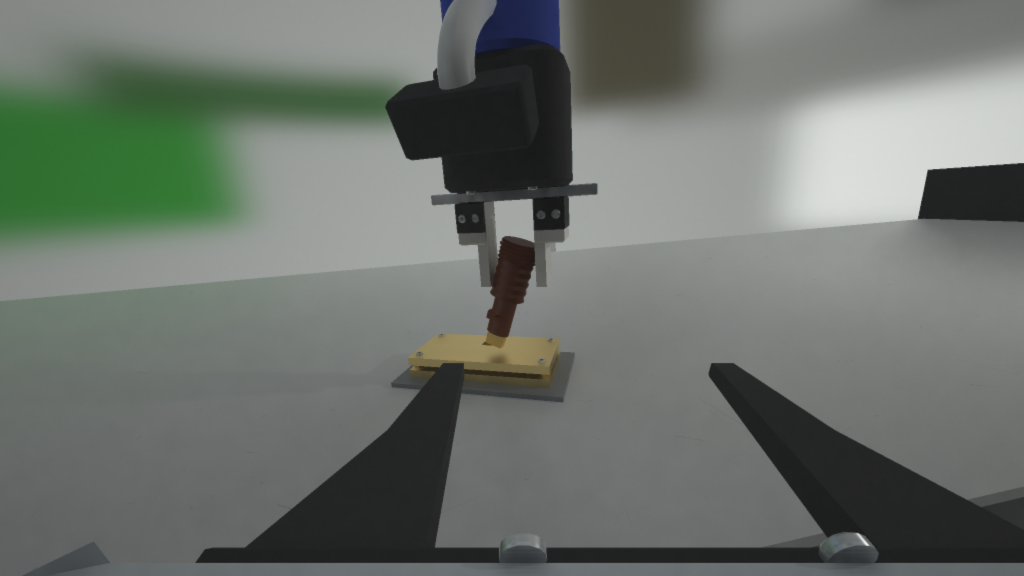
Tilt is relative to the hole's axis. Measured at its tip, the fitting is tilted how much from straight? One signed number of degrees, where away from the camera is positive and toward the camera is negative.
+7.1°
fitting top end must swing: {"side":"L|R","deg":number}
{"side":"L","deg":17.1}
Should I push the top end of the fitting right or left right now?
Left
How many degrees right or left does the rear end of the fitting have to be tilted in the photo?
17.1° left.
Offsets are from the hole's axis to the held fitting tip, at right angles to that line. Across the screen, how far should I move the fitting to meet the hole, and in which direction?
2.2 mm to the left
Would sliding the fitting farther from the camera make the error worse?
No
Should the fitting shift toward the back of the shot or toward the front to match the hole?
Toward the back
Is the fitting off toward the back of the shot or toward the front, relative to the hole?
Toward the front
